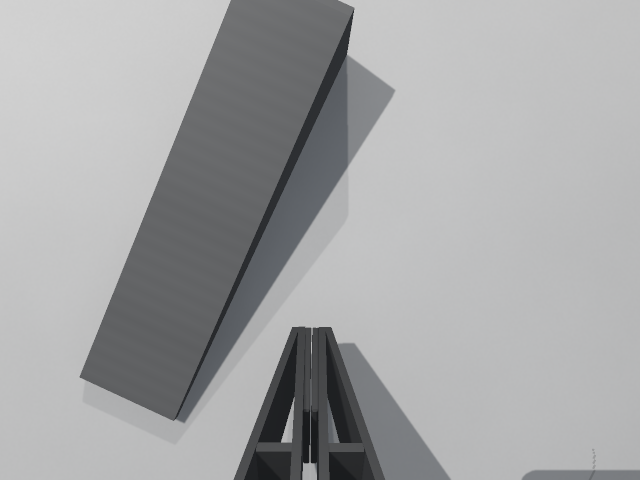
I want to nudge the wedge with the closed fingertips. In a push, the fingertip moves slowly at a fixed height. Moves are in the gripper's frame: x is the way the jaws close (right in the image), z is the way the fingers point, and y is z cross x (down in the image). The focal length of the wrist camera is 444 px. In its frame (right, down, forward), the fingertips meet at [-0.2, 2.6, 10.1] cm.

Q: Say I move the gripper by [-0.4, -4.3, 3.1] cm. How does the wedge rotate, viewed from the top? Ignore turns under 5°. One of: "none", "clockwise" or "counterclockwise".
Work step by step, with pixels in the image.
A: The push goes from [311, 353] to [296, 125].
In the image, it goes mostly up.
The center of mass is at [236, 158].
The push's line passes right of the center of mass.
Pushing up, right of the center of mass, turns it counterclockwise.
Answer: counterclockwise
